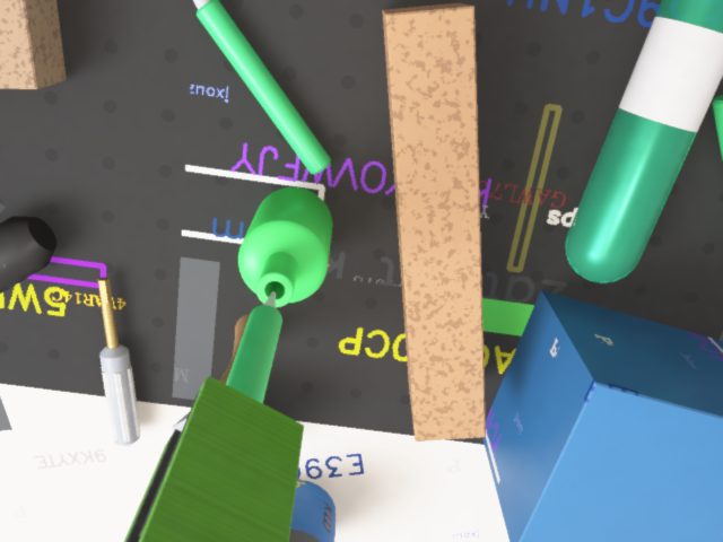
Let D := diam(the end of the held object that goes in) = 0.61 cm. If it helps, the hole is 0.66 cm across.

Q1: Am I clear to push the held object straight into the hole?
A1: Yes. It's lined up and straight, so push it straight in.
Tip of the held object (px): (273, 293)
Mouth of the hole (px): (274, 290)
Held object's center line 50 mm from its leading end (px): (250, 373)
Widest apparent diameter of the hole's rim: 21 px
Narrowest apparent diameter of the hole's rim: 19 px
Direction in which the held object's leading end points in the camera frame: [0.00, -0.37, 0.93]
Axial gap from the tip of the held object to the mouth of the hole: 2.7 mm
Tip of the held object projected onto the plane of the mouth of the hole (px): (274, 290)
